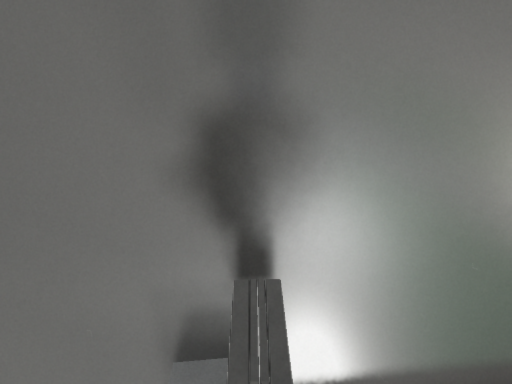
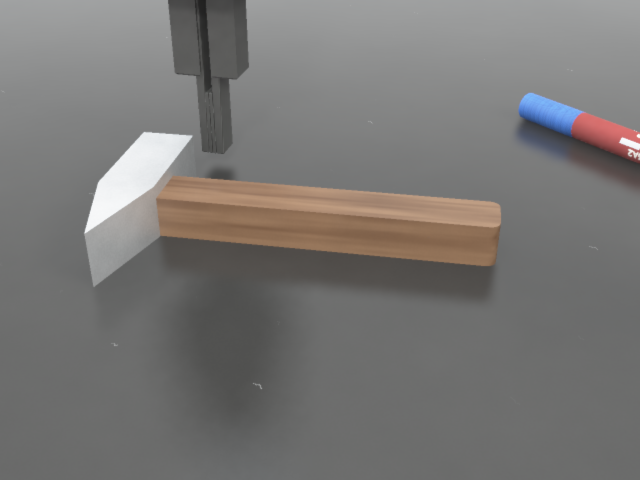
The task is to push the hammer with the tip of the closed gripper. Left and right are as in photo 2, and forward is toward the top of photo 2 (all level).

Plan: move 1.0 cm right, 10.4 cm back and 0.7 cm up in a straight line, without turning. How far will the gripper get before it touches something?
About 5.7 cm
